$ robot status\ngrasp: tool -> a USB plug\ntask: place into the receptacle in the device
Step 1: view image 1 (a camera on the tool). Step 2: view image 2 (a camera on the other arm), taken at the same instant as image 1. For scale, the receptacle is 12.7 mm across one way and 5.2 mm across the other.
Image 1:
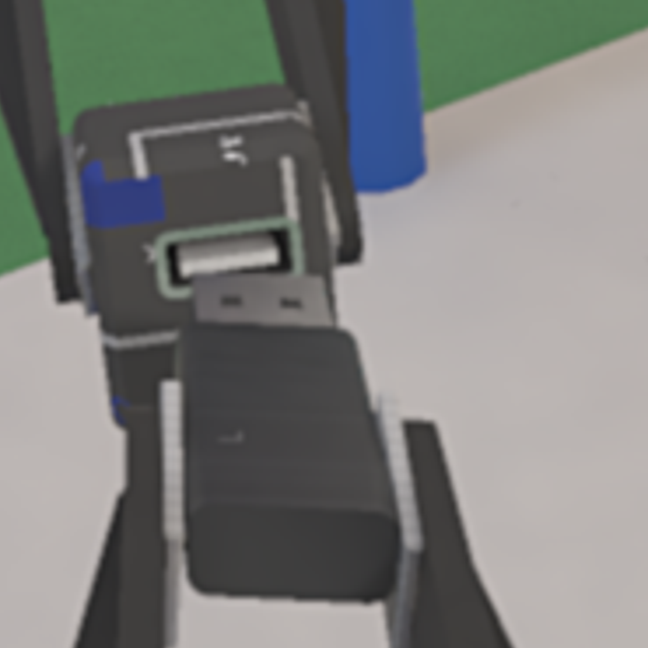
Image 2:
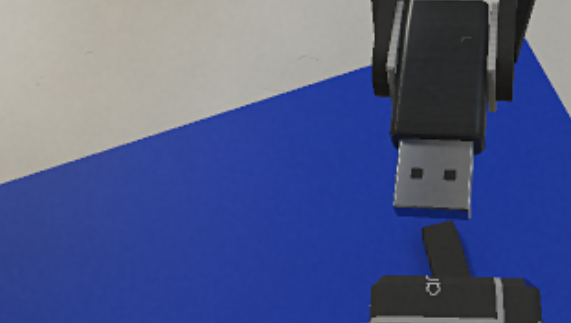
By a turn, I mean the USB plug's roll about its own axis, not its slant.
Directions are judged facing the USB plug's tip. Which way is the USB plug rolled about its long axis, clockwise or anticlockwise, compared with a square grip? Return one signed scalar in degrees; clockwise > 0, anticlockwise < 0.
0
